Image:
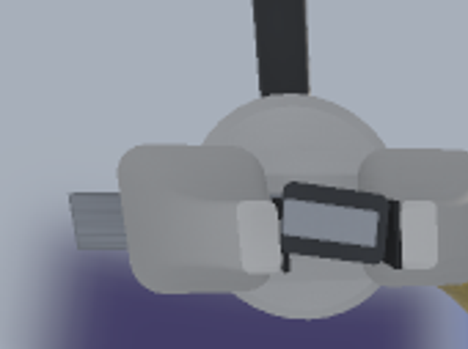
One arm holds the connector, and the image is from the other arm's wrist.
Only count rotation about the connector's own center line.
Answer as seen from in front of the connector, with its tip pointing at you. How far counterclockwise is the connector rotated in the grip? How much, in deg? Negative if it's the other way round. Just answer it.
-8

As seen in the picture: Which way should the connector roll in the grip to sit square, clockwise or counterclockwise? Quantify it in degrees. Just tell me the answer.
8° counterclockwise
